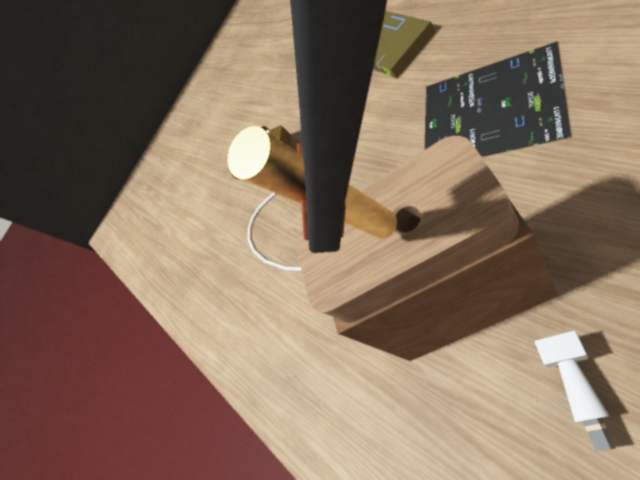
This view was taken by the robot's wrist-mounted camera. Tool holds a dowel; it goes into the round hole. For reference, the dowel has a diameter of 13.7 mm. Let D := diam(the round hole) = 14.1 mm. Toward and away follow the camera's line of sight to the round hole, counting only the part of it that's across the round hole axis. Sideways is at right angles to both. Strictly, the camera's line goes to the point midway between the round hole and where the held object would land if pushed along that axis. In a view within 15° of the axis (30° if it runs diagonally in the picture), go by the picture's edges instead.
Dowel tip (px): (382, 223)
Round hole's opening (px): (405, 217)
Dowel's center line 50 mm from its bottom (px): (325, 193)
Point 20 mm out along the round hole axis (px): (387, 198)
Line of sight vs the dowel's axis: 25°
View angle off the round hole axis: 35°
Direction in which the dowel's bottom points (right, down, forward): [0.51, 0.17, 0.84]
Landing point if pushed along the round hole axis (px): (396, 236)

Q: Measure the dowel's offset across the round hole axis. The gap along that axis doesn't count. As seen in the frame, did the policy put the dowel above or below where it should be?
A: Below

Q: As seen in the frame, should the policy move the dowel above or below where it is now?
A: Above

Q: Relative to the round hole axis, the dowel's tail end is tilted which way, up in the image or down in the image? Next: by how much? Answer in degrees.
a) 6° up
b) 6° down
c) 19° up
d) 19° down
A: b

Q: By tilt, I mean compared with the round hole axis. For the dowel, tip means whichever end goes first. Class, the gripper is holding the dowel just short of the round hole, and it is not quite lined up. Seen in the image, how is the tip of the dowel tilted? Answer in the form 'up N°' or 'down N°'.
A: up 6°

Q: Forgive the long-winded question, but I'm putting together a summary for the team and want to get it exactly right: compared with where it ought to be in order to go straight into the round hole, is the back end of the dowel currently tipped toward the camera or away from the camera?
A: Toward

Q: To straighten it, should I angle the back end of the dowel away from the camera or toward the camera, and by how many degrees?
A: Away from the camera, 12 degrees
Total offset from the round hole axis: 1.0 cm
